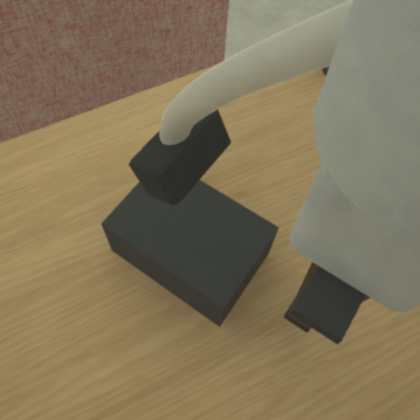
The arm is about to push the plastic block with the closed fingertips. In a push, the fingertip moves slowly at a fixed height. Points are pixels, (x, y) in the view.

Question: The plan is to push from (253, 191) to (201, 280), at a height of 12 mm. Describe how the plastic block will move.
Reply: It slides, and turns clockwise by about 40° (seen from above).
